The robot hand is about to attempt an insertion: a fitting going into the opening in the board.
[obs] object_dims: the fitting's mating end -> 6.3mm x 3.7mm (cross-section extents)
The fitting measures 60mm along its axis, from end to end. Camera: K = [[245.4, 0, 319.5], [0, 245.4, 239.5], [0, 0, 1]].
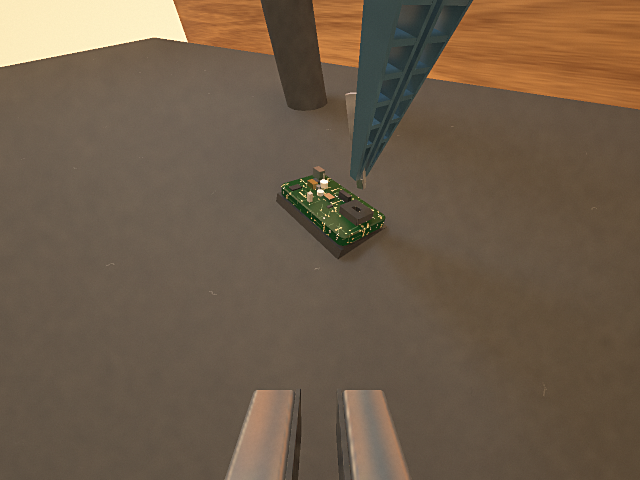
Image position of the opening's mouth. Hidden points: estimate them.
(356, 208)
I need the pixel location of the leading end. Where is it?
(361, 187)
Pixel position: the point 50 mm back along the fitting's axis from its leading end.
(354, 111)
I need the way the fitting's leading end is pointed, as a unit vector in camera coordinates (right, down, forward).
[0.19, 0.77, 0.61]
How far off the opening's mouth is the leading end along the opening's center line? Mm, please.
15 mm
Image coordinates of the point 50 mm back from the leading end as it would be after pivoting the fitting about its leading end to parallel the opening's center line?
(378, 112)
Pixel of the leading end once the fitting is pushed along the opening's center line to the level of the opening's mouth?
(357, 204)
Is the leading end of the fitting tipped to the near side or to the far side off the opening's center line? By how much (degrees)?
near side, 1°
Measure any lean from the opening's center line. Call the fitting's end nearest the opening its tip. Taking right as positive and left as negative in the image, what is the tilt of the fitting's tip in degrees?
16°
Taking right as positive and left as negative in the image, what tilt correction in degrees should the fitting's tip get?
-16°
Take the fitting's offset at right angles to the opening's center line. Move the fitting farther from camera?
No
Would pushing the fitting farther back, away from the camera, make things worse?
Yes
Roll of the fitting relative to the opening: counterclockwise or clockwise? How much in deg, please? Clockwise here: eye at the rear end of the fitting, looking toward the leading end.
Can't tell exactly from this view: somewhere between 31° clockwise and 18° counterclockwise. I'd look again from closer, or from another side.
